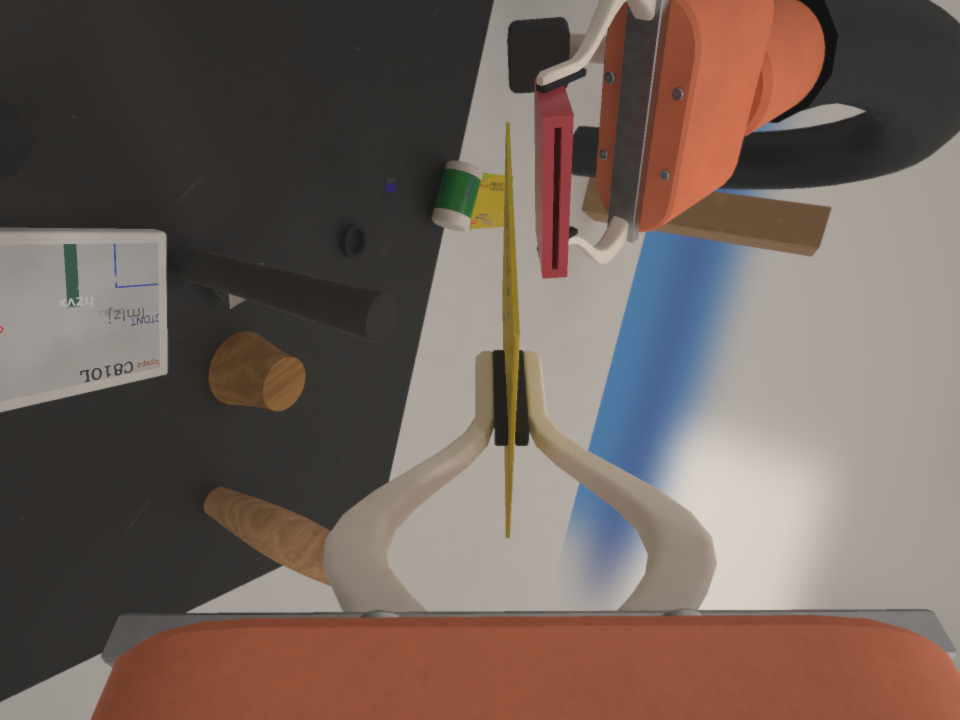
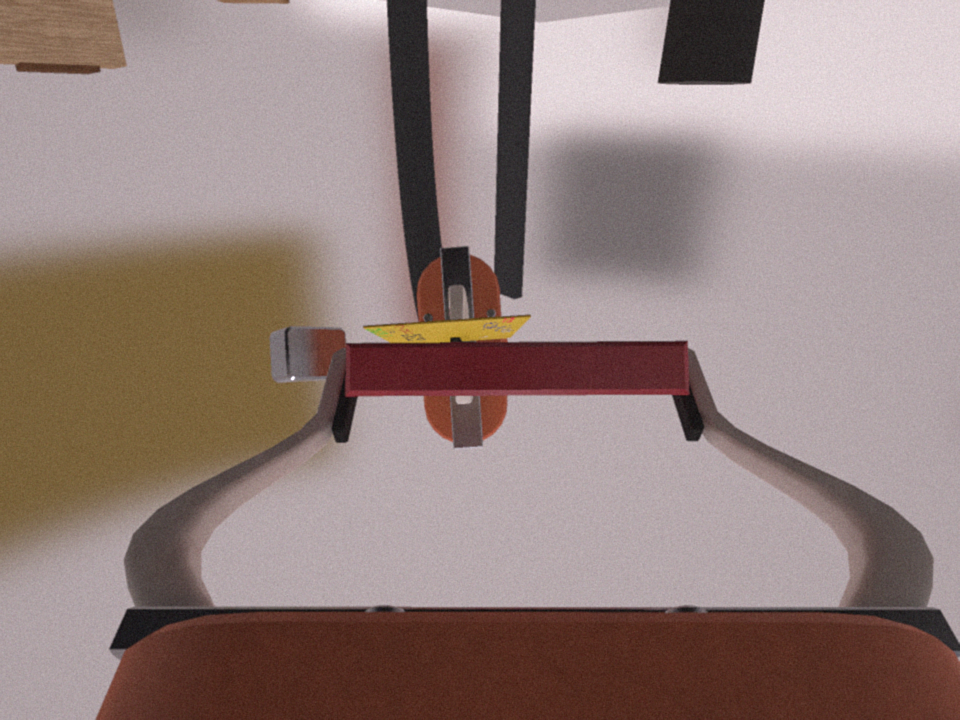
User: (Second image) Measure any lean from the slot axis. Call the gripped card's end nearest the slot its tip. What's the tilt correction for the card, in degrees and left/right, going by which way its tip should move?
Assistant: 2° left
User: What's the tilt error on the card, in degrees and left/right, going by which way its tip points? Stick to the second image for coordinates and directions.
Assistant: 2° right
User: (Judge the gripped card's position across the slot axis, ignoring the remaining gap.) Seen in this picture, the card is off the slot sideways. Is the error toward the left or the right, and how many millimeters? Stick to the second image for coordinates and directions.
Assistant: Toward the left, 18 mm
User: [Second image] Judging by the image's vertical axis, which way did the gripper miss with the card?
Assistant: Up
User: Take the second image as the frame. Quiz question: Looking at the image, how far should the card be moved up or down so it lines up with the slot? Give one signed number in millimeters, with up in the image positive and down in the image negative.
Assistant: -19 mm
